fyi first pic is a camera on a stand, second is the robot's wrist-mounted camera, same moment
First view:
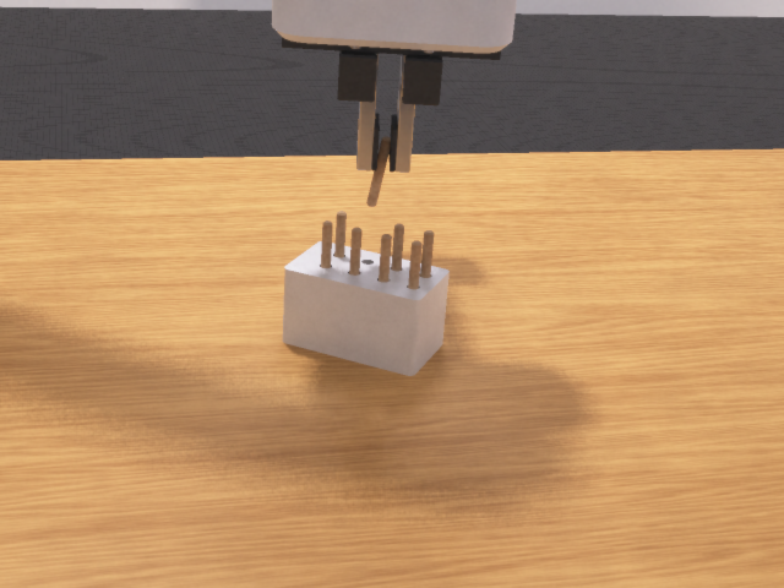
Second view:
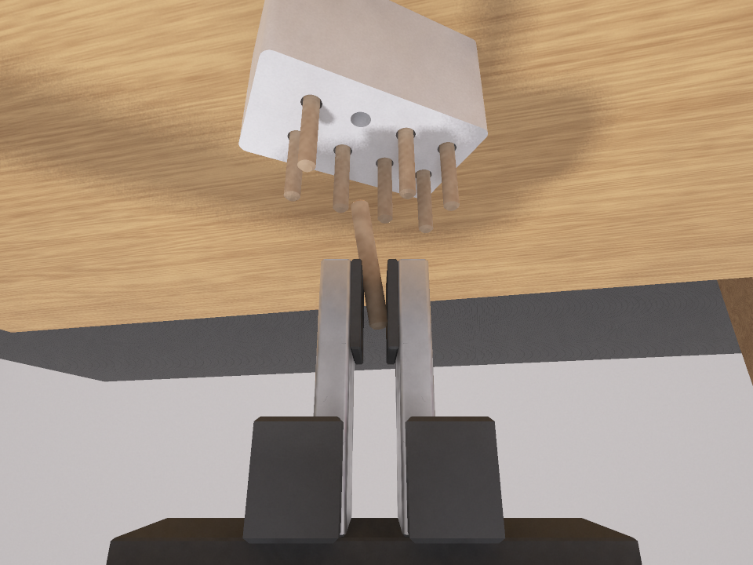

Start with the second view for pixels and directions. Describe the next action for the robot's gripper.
Swing the held cylinder's back end 9 degrees left and 3 degrees towards the camera, pivoting on its tip. Then guide it straight in.
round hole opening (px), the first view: [367, 261]
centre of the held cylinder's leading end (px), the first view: [371, 205]
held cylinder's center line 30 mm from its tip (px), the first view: [384, 151]
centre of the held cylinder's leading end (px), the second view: [359, 202]
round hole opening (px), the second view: [360, 119]
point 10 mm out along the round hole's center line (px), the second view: [360, 144]
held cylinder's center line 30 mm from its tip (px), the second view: [375, 300]
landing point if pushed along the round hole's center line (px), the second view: [360, 119]
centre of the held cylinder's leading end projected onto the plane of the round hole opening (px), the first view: [367, 261]
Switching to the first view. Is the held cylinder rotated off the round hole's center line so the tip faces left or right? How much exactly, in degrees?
left, 9 degrees
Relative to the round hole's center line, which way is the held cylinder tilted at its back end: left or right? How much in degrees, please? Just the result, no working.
right, 9 degrees
